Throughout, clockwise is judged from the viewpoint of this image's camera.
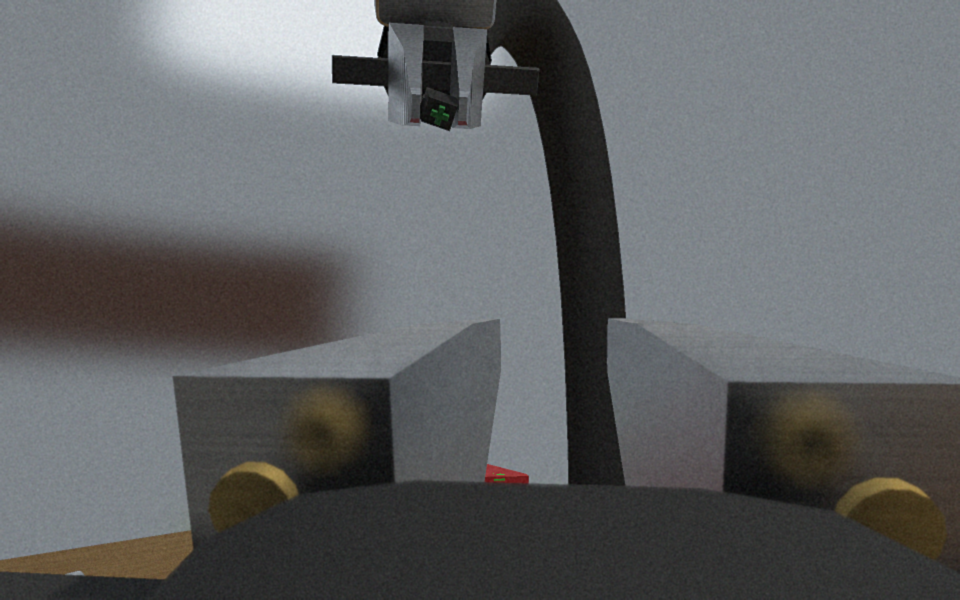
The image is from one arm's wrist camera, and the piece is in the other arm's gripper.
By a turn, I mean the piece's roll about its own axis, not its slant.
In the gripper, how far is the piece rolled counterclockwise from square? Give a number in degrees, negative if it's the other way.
-15
